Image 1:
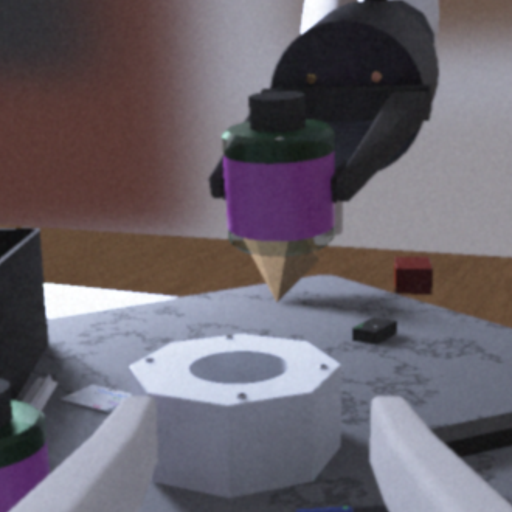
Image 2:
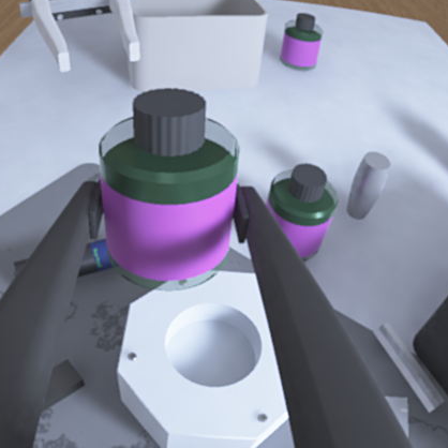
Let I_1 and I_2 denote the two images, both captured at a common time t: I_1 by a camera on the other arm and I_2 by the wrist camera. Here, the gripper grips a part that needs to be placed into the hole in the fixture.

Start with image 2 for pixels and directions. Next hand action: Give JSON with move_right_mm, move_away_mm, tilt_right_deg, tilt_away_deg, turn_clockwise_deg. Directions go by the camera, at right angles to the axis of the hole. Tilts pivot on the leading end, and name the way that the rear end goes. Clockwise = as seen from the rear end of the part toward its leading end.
{"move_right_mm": 23.3, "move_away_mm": -4.2, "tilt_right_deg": 3, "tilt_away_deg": -9, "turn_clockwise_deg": 0}
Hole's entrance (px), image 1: [238, 366]
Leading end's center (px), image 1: [281, 240]
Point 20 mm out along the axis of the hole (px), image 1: [237, 322]
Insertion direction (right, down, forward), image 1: [0.02, 0.97, 0.22]
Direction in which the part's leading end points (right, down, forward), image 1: [0.04, 0.93, 0.37]
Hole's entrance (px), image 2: [214, 343]
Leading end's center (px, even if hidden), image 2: [167, 250]
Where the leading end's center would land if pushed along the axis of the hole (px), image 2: [164, 328]
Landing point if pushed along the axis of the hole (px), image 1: [283, 377]
